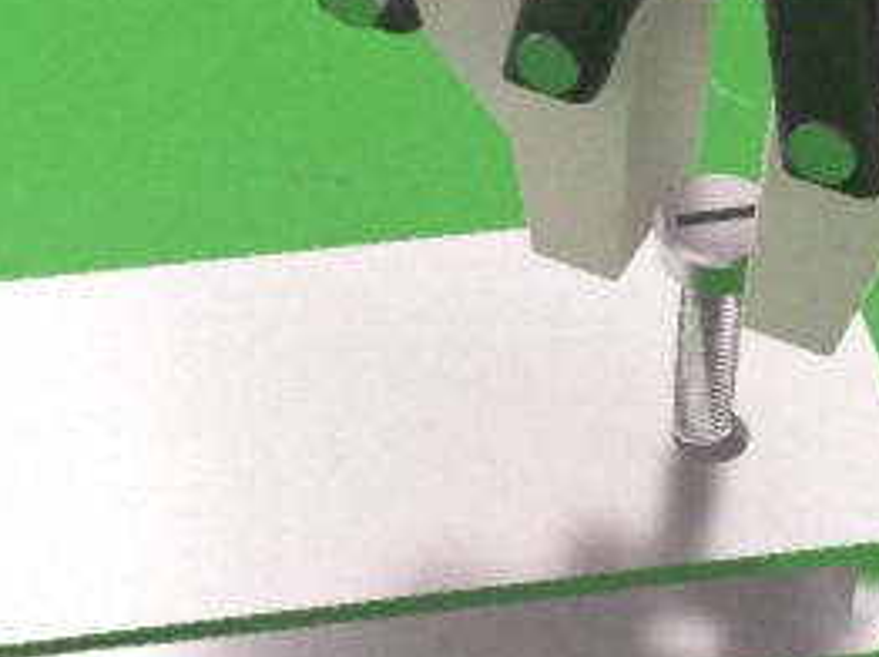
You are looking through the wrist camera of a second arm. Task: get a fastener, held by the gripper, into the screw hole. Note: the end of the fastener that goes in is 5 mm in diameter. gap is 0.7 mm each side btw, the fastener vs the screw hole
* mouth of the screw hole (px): [710, 434]
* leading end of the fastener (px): [700, 422]
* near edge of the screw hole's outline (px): [707, 462]
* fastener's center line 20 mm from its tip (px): [716, 254]
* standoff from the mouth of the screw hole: 1.6 mm
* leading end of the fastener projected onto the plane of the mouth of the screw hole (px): [699, 436]
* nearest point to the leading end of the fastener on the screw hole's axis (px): [712, 420]
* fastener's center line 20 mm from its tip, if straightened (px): [723, 242]

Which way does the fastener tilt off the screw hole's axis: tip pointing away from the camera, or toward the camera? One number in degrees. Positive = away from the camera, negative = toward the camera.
3.7

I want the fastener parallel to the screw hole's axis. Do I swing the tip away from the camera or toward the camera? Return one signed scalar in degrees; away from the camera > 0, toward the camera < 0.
-3.7

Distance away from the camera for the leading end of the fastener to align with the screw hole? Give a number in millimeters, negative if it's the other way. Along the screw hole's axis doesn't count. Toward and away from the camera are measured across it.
0.4
